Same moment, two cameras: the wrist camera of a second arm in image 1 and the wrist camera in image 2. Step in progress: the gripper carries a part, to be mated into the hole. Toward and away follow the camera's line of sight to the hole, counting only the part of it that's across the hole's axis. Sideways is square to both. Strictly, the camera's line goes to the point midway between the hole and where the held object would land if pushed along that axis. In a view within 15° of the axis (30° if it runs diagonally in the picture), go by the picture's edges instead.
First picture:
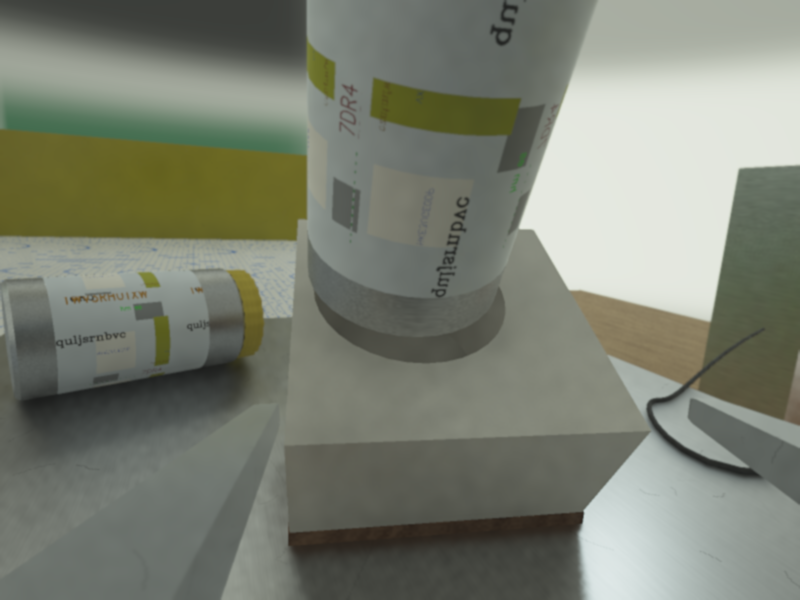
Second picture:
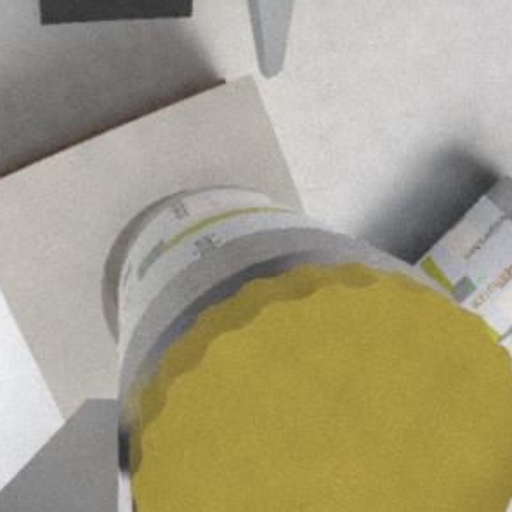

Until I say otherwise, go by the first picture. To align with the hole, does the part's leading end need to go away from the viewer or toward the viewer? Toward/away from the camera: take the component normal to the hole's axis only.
away

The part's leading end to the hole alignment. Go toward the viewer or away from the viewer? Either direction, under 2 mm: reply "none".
away
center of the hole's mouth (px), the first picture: (410, 289)
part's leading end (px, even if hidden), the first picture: (402, 273)
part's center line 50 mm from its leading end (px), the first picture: (428, 120)
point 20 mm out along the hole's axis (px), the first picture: (420, 242)
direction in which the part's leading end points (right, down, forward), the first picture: [-0.13, 0.74, 0.66]
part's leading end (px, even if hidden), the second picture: (219, 284)
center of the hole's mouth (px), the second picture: (205, 292)
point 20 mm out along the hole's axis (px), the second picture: (213, 308)
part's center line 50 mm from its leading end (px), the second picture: (249, 333)
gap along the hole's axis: 9.8 mm
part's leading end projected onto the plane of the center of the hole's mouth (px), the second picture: (214, 277)
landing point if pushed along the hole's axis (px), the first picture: (398, 296)
